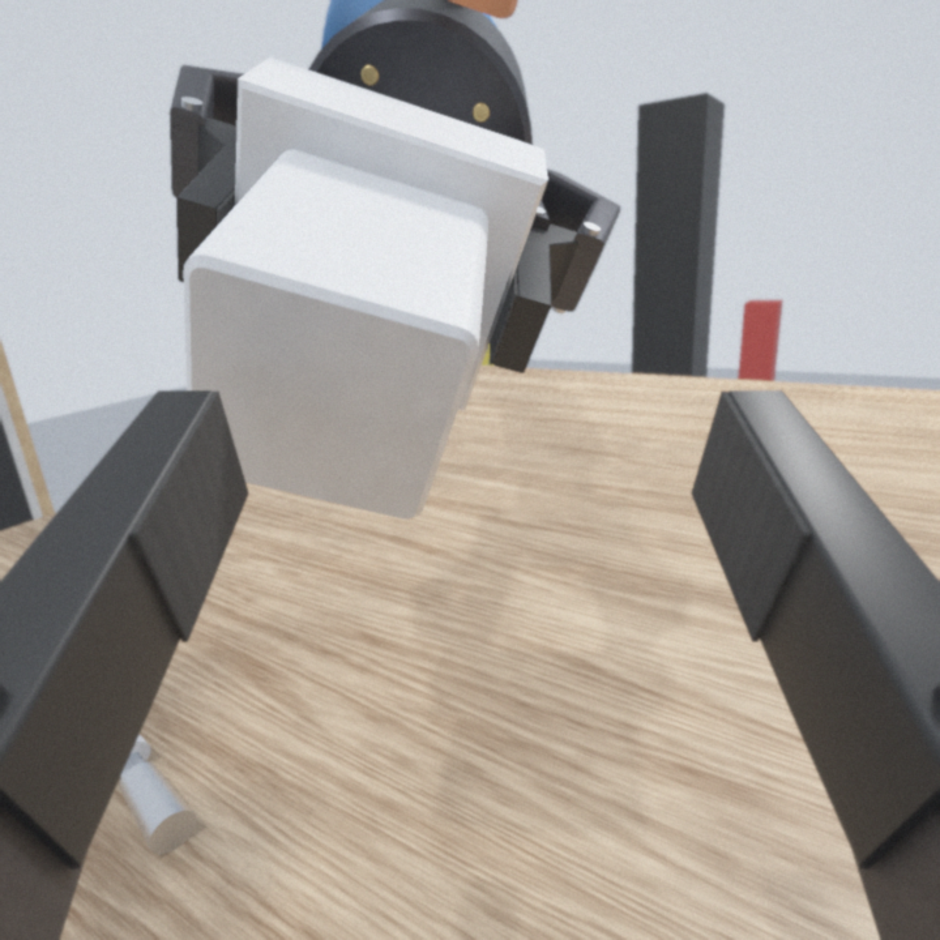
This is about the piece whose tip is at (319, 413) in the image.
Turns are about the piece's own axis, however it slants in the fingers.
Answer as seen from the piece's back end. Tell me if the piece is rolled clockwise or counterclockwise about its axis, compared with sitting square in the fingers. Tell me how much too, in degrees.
0°
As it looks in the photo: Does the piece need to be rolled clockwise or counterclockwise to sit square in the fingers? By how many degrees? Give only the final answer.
0°
